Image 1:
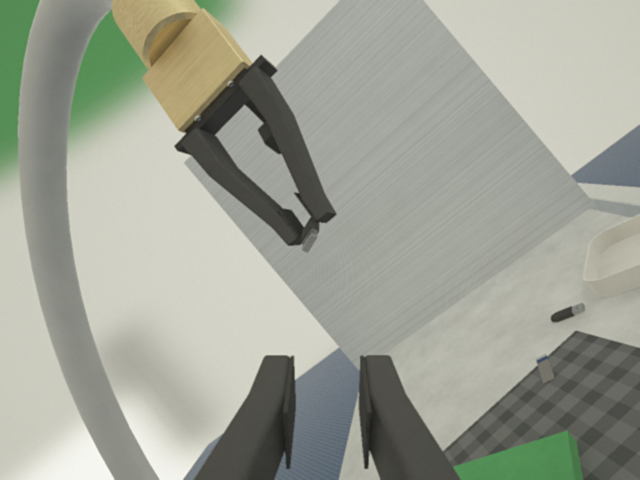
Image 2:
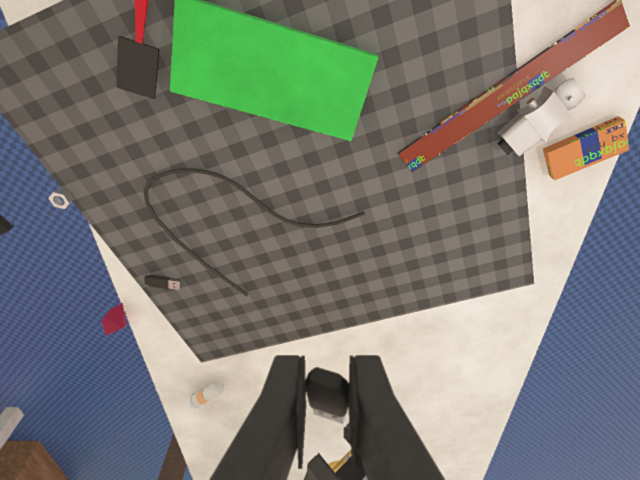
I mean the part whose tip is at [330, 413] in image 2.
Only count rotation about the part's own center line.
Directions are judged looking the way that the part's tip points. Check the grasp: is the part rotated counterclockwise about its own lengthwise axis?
no
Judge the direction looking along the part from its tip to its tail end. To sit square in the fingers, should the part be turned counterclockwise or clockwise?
clockwise
